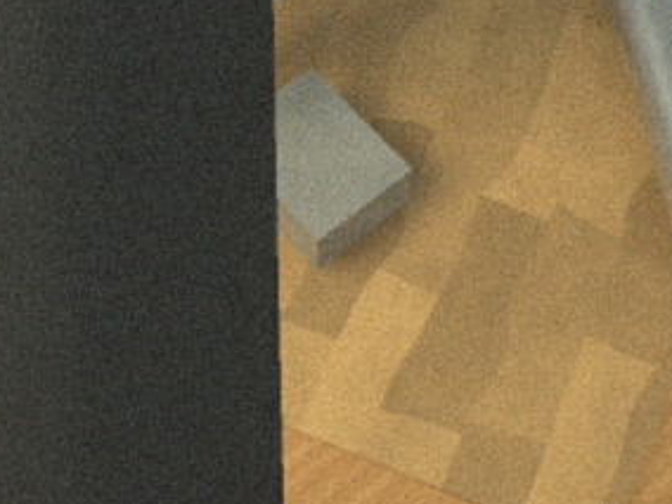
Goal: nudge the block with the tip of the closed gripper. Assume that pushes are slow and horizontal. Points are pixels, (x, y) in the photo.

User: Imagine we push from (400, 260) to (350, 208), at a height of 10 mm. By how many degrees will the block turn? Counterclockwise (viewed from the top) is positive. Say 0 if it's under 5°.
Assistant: 0
